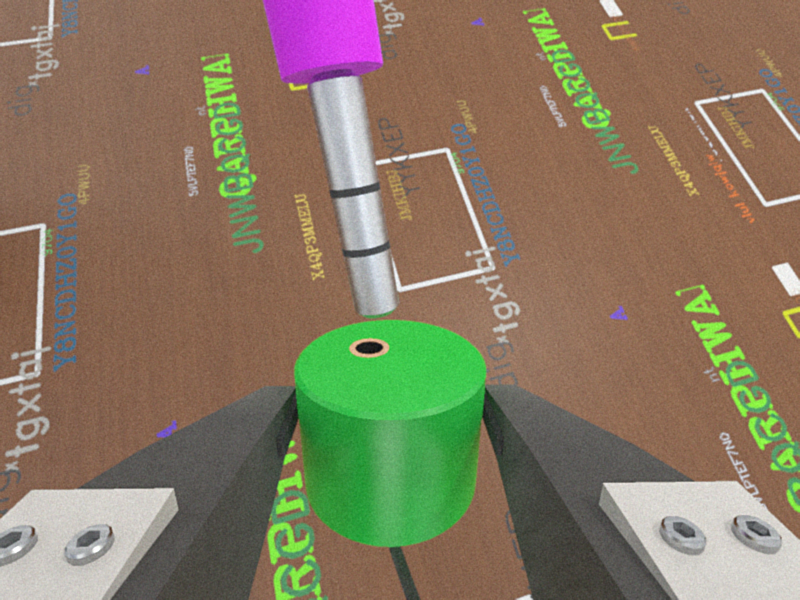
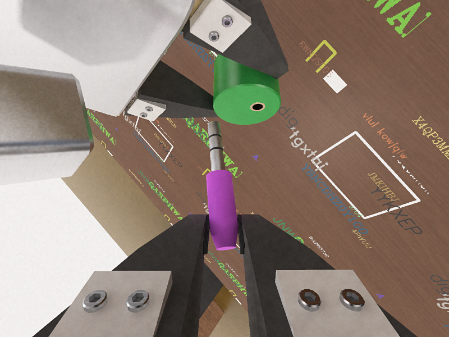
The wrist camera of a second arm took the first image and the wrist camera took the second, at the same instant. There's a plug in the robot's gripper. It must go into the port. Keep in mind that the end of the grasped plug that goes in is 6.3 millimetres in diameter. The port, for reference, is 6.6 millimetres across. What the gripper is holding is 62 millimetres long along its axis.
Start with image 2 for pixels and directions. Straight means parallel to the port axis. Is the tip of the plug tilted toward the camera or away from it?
away
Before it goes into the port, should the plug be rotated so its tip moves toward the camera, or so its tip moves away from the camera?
It should be rotated so its tip moves toward the camera.
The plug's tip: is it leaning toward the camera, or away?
away
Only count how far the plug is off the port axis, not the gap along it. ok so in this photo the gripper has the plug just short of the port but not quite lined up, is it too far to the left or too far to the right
too far to the left
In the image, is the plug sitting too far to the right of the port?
No
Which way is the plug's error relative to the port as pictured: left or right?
Left
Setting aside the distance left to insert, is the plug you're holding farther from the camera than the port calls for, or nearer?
Nearer
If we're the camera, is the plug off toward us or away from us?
toward us
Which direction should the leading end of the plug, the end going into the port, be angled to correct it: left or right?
right
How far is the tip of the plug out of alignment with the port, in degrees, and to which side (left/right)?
6 degrees, left
